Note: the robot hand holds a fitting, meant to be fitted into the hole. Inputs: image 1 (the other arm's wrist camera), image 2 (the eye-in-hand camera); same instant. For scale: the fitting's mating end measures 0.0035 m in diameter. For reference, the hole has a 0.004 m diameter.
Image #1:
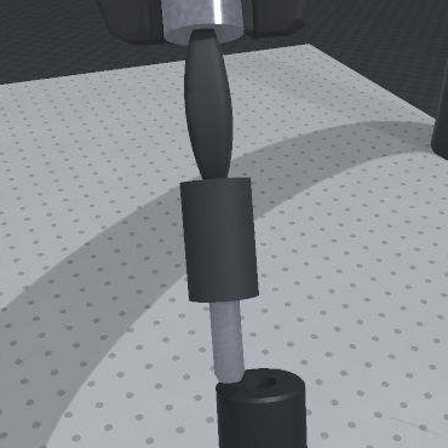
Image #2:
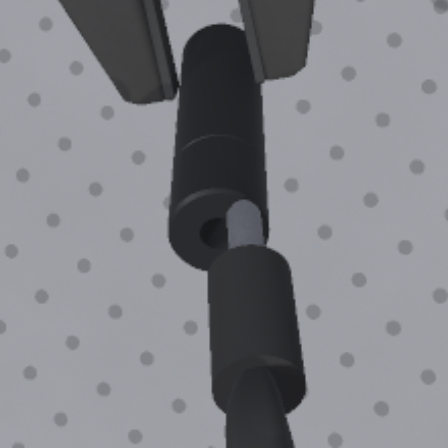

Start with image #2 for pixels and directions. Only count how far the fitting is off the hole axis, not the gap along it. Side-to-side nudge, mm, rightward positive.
-2.6 mm
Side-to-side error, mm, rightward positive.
2.6 mm
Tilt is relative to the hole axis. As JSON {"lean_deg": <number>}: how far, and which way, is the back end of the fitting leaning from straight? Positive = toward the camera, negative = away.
{"lean_deg": -5}
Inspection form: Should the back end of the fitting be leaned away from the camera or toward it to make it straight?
The back end should be leaned 5° toward the camera.
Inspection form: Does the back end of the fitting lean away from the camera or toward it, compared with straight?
The back end leans 5° away from the camera.
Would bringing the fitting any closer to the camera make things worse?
Yes
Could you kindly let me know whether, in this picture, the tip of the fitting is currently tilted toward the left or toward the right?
The tip is tilted toward the left.
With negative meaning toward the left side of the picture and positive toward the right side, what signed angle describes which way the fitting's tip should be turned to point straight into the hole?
+3°
